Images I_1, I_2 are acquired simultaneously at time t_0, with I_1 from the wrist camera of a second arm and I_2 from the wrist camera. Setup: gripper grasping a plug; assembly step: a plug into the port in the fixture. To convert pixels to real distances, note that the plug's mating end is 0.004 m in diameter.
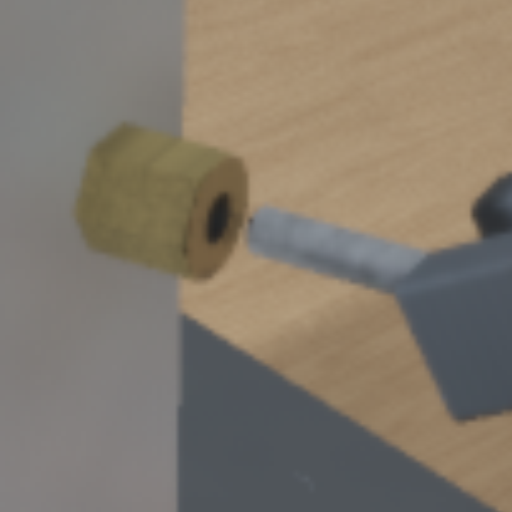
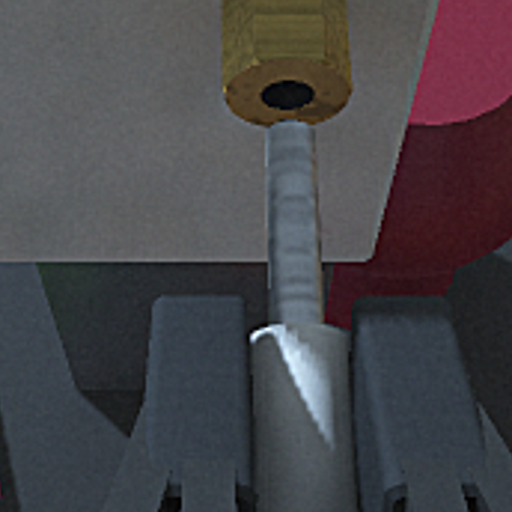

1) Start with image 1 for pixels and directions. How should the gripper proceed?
It's lined up and straight, so guide it straight in.
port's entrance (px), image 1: (218, 218)
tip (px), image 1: (253, 227)
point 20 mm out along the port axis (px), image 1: (448, 285)
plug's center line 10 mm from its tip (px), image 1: (367, 261)
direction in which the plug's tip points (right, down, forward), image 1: [-0.89, -0.28, 0.35]
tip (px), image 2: (289, 127)
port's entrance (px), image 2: (287, 95)
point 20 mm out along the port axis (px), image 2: (296, 326)
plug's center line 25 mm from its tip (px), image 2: (301, 438)
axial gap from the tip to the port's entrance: 3.1 mm
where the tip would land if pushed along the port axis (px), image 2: (288, 95)
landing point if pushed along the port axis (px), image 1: (218, 217)
